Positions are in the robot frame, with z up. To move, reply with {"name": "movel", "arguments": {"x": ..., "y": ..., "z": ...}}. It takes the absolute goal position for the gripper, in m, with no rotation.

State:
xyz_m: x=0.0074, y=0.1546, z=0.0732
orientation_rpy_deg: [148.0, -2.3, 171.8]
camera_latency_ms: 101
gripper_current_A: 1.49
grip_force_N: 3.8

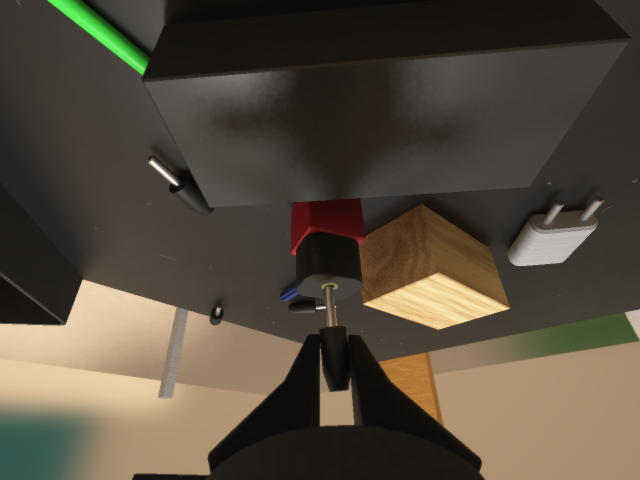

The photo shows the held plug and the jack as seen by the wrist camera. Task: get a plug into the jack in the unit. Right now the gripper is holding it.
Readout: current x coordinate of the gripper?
0.0074 m
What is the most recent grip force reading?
3.8 N
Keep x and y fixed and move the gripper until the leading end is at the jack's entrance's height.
{"name": "movel", "arguments": {"x": 0.0074, "y": 0.1546, "z": 0.0699}}
